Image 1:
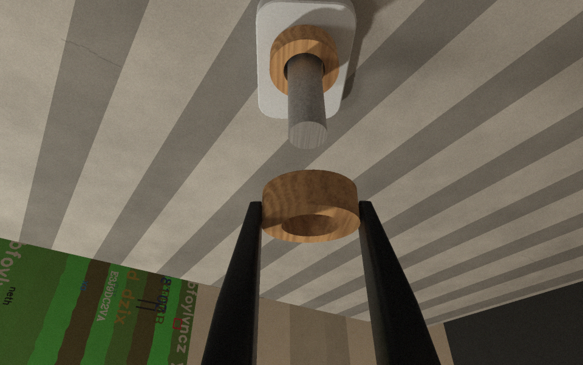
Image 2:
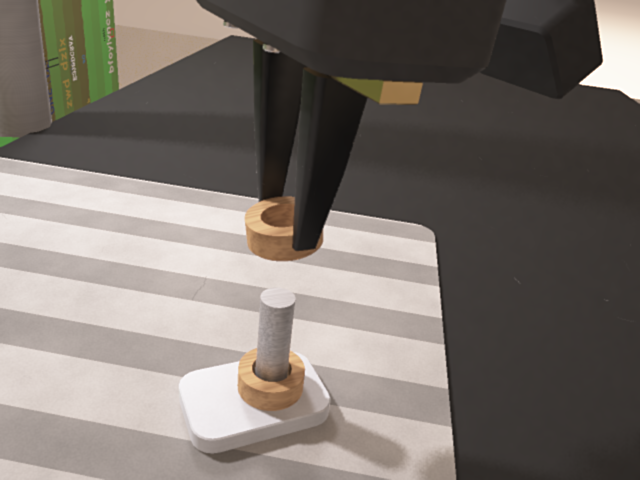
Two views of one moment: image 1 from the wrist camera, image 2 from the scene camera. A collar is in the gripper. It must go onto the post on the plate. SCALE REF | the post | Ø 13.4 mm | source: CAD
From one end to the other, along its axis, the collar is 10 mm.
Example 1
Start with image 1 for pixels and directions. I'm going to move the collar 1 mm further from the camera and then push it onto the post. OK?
No. Swing the collar's back end 8° nearer to the camera, pivoting on its leading end. Then make that move, and slide it straight on.
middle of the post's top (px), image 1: [307, 135]
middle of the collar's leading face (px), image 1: [309, 193]
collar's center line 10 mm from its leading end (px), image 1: [310, 224]
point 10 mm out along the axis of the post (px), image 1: [309, 158]
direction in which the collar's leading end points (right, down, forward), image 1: [-0.01, -0.88, 0.48]
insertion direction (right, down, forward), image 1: [-0.01, -0.80, 0.60]
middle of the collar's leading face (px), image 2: [285, 240]
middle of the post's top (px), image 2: [278, 297]
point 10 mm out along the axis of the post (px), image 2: [279, 275]
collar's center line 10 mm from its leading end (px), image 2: [283, 216]
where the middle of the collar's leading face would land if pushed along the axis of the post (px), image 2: [280, 296]
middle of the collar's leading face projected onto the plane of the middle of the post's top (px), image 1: [306, 133]
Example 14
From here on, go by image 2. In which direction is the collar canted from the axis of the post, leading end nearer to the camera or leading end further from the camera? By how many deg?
4° further
